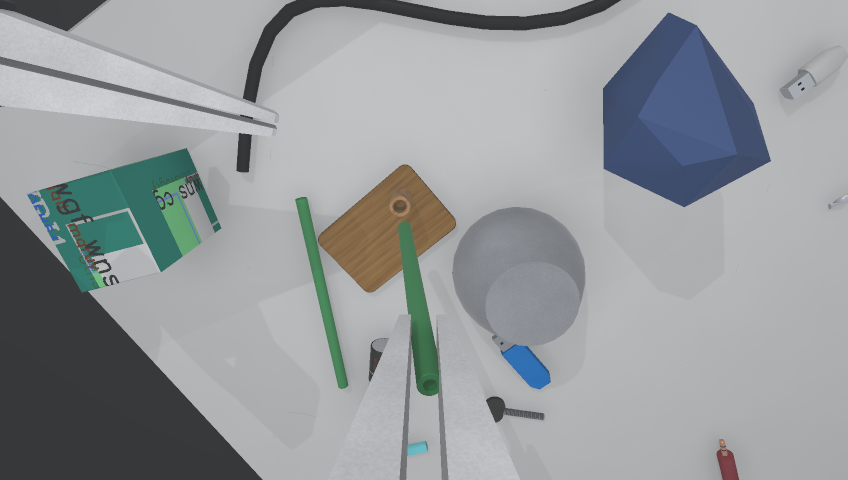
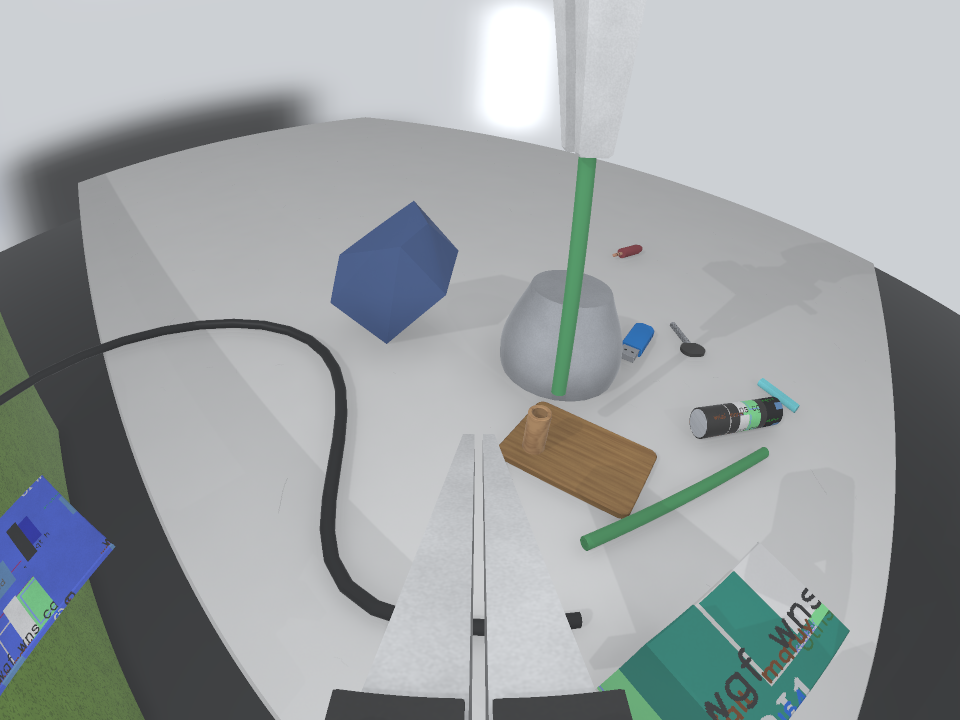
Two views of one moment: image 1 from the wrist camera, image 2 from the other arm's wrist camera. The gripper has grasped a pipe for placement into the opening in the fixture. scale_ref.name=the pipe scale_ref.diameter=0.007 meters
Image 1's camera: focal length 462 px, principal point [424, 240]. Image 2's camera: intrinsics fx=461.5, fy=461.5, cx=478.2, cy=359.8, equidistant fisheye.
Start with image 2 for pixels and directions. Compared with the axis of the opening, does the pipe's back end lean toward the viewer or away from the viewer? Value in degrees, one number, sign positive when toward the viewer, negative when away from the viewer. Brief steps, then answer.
If it were straight, the pipe would be seen about 52° from end-on
It's seen about 56° from end-on
Its back end leans 56 - 52 = 4° away from the viewer, so its tip points toward the viewer
=> -4
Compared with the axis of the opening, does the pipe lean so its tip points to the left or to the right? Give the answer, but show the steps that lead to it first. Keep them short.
Tip at [558, 391]
50 mm back along its center line: [572, 292]
If it were straight, that would be at [577, 297]
The difference has a component of 5.9 px to the left
At about 2.41 px/mm, that's 5.9 / 2.41 = 2.4 mm
Its back end leans asin(2.4 / 50) = 3° that way, so its tip points to the right
=> right
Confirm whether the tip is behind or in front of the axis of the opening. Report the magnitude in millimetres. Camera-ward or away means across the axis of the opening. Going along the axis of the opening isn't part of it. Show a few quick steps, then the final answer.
Image 2: tip at [558, 391], opening at [540, 412]
Image 1: tip at [404, 227], opening at [399, 206]
Let g be the gap along the axis, d the offset away from image 2's camera, and s the offset to the right in image 2
s ≈ 6.5 mm
In image 2 it looks 11.0 mm out along the axis: 0.75 g + 0.66 d - 0.01 s = 11.0
In image 1 it looks 4.7 mm across the axis (right is positive): 0.95 d - 0.31 s = 4.7
Solving: g = 8.5 mm, d = 7.1 mm
=> behind, 7.1 mm
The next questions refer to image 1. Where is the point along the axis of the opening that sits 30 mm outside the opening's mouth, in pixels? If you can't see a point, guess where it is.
[396, 223]
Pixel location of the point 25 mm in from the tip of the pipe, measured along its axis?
[407, 243]
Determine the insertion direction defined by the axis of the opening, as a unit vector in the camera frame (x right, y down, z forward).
[0.01, -0.33, 0.94]
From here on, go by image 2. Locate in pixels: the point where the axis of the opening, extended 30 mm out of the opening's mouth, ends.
[550, 360]
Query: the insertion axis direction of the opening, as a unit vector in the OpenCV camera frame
[-0.06, 0.81, 0.58]
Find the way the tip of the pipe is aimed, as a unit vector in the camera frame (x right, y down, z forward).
[-0.04, 0.86, 0.51]
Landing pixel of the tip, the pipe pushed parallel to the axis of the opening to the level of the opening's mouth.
[555, 405]
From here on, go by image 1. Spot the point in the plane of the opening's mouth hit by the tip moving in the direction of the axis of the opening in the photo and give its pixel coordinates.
[405, 223]
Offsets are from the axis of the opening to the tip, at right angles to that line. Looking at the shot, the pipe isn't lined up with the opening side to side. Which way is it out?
Right
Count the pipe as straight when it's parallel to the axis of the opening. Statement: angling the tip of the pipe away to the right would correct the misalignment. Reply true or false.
true
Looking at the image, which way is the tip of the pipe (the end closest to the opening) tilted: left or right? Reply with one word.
left
